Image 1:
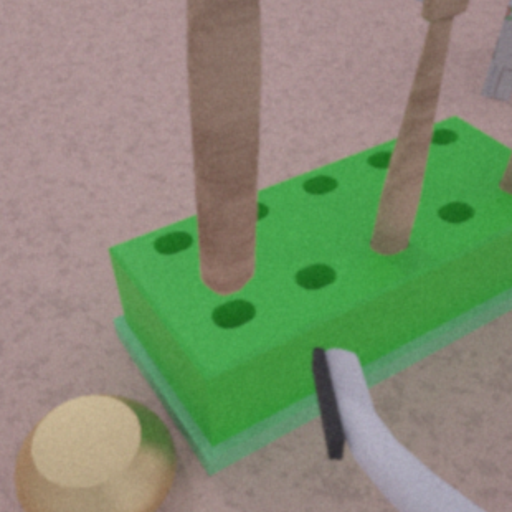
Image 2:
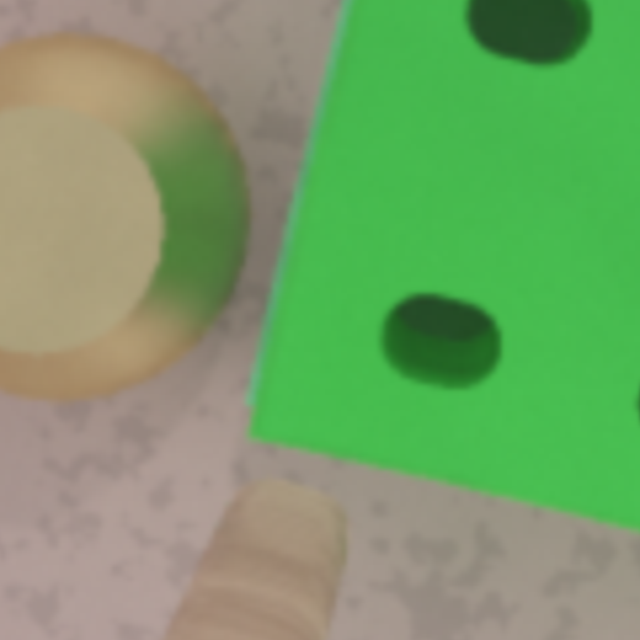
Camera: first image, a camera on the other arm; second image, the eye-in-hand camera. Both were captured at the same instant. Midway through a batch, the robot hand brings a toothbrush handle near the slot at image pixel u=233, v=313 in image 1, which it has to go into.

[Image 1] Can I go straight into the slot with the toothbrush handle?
Not yet. Swing the toothbrush handle's back end 2° further from the camera, pivoting on its leading end. Turn it 4° anticlockwise, as seen from its back end. Shift the toothbrush handle 1 mm to the right and 19 mm further from the camera. Then slide it straight in.
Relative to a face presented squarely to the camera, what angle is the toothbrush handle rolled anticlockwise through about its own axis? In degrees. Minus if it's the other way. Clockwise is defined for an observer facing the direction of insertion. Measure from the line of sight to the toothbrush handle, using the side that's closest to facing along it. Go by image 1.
+27
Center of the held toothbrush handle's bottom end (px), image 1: (227, 285)
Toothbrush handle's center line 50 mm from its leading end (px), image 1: (224, 72)
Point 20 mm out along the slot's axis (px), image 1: (232, 261)
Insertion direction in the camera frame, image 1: [0.00, 0.61, 0.79]
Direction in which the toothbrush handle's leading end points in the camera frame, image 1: [-0.02, 0.58, 0.81]
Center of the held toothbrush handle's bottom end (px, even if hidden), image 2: (291, 517)
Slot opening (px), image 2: (441, 341)
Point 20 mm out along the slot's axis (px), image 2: (436, 371)
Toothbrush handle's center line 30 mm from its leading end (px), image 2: (254, 619)
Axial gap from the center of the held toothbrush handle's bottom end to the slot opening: 30 mm
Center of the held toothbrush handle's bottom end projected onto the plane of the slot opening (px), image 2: (316, 453)
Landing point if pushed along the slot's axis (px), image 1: (231, 364)
